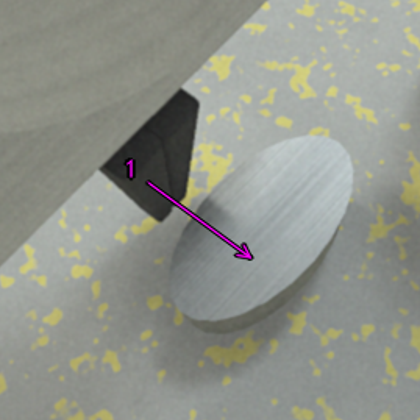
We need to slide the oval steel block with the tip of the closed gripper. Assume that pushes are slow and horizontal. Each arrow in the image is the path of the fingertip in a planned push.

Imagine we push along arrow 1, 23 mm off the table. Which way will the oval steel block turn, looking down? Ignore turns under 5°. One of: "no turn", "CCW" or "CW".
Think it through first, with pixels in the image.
The push goes from [148, 182] to [250, 257].
In the image, it goes mostly right.
The center of mass is at [265, 235]. Projected to the push's height, it's at [264, 227].
The push's line passes below the center of mass.
Pushing right, below the center of mass, turns it counterclockwise.
Answer: CCW
